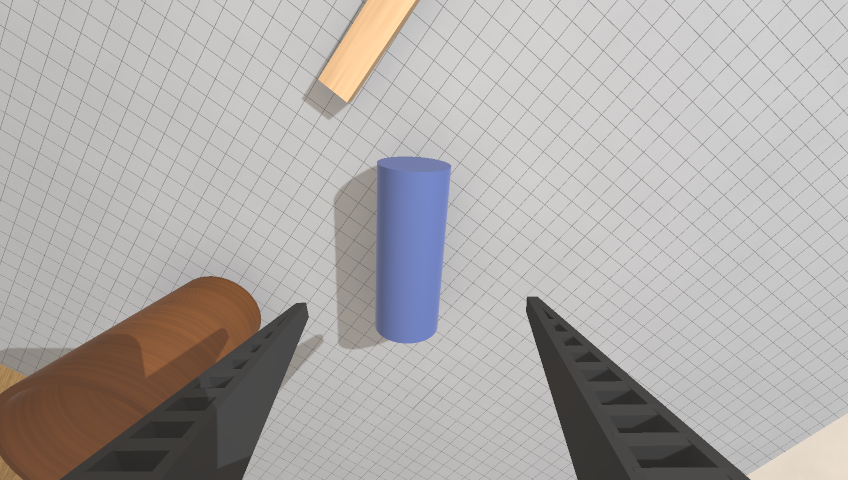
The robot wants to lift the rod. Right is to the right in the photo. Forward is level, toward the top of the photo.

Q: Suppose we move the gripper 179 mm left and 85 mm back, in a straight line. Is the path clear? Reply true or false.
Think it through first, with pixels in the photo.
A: Path of the gripper's tip: (415, 307) to (13, 464)
Height above the table: 100 mm to 100 mm
After 79 mm, a finger hits the cup at (120, 395).
Answer: false

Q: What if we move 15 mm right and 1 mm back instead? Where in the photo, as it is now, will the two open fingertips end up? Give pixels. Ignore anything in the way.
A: (349, 312) and (569, 306)

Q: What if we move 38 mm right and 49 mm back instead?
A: (417, 418) and (612, 415)

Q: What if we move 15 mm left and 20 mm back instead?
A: (274, 356) and (480, 351)

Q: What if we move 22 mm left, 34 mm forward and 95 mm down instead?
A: (313, 161) and (453, 154)
